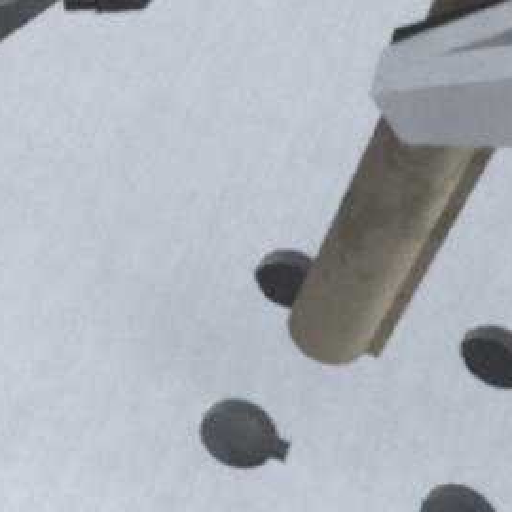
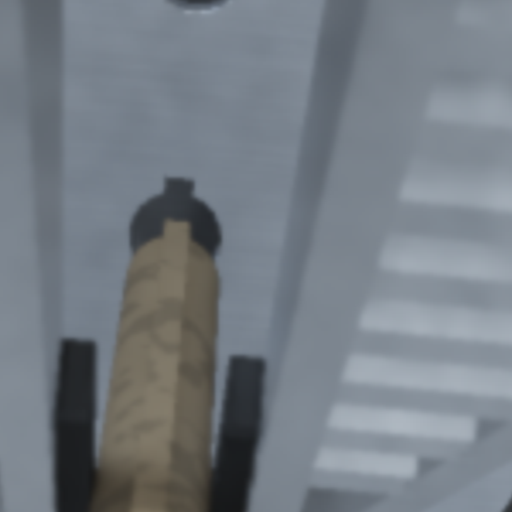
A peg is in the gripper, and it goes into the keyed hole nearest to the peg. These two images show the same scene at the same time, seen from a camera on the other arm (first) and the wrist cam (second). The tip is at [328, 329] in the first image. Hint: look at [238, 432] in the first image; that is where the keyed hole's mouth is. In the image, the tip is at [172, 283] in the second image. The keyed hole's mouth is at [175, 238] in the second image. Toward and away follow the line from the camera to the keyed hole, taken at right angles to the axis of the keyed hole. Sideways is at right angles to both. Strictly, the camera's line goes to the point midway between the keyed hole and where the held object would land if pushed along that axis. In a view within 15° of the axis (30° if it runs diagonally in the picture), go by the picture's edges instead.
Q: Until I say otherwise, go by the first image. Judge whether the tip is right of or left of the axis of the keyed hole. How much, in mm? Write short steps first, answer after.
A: Tip at [328, 329], keyed hole at [238, 432]
Gap along the axis ≈ 22.2 mm
Pushed straight in, it lands at [270, 445]
Its miss has a component of 33.7 px right
Scale that way ≈ 10.08 px/mm
Offset = 33.7 / 10.08 = 3.3 mm
Answer: right, 3.3 mm
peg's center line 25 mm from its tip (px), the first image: [415, 157]
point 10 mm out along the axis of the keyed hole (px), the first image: [261, 383]
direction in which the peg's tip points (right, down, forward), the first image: [-0.11, 0.61, 0.79]
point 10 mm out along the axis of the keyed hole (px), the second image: [172, 275]
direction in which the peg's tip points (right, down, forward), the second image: [-0.02, -0.53, 0.85]
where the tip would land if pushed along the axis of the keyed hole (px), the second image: [179, 200]
